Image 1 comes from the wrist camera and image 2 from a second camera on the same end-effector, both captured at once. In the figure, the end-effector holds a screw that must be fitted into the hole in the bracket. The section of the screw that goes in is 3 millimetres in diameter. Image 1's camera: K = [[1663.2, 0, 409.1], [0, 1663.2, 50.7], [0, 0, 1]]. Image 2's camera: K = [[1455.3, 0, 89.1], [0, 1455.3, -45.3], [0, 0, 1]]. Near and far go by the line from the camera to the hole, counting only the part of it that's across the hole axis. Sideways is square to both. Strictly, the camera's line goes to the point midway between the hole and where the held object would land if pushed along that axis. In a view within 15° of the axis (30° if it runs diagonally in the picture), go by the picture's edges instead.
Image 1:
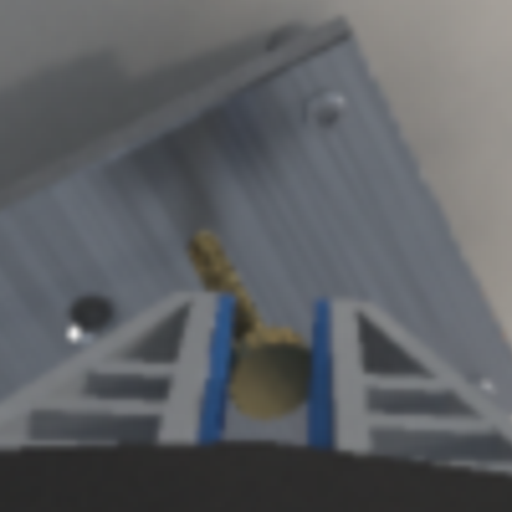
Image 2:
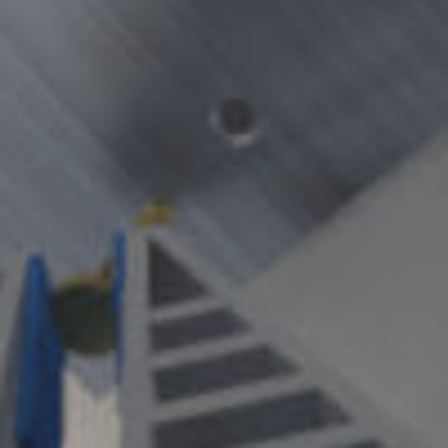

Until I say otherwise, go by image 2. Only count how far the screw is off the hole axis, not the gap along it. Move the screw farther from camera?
No

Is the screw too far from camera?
Yes

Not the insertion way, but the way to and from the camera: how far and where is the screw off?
11.9 mm too far from the camera

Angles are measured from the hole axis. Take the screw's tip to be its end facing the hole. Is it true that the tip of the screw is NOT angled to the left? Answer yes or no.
yes

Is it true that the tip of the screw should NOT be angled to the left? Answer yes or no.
no

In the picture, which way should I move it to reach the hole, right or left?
right

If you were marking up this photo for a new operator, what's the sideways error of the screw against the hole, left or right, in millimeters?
Left, 2.4 mm

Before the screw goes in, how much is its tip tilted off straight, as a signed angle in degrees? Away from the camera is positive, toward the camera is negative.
-6°

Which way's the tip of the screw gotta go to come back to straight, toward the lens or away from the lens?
Away
